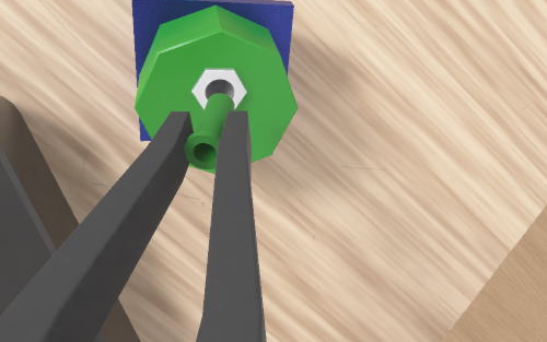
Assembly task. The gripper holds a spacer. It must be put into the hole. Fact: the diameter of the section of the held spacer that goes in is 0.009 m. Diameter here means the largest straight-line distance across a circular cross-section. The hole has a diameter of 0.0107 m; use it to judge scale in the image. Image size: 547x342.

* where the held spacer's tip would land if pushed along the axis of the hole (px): [217, 79]
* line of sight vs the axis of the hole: 25°
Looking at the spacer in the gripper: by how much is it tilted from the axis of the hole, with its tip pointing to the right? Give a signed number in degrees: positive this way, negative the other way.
15
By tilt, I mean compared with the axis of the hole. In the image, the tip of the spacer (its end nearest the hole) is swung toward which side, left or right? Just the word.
right
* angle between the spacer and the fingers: 0°
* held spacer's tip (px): [221, 105]
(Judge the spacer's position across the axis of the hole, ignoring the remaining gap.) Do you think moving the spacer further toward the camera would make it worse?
Yes
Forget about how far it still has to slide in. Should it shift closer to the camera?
No
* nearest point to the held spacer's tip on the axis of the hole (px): [224, 119]
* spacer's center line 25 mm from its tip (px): [205, 150]
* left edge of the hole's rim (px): [205, 94]
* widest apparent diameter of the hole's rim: 30 px
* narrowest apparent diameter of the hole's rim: 26 px
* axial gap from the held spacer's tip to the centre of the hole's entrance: 0.0207 m
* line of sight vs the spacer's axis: 33°
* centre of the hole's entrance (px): [219, 92]
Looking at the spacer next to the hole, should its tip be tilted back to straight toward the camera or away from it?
Its tip should be tilted back away from the camera.
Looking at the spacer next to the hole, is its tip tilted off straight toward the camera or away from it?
Its tip is tilted off toward the camera.
